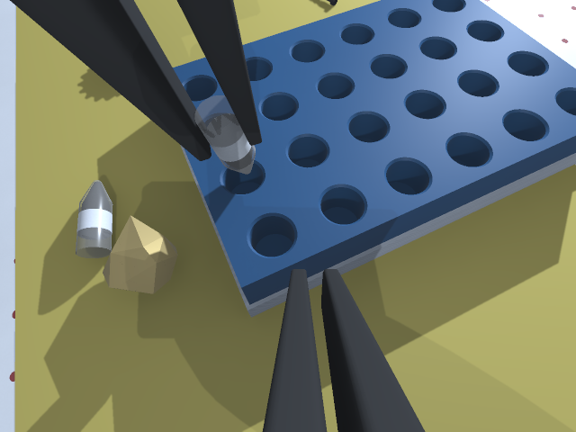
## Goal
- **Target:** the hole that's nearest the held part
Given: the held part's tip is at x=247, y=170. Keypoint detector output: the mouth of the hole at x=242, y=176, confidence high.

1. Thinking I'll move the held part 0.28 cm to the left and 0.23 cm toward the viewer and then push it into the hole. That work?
Not yet. Tilt the held part's back end 9° to the right and 4° away from the viewer, pivoting on its tip. Then make that move, and guide it straight in.

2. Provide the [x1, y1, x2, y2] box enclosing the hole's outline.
[222, 159, 263, 193]

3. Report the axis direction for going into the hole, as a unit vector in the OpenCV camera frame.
[0.05, 0.50, 0.87]

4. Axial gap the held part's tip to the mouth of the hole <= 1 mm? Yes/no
yes

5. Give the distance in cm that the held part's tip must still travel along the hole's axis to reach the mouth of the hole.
0.05 cm

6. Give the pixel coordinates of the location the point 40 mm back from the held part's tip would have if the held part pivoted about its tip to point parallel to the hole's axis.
x=233, y=109

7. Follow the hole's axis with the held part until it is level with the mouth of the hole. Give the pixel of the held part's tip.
x=247, y=171

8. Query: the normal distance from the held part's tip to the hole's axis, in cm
0.36 cm
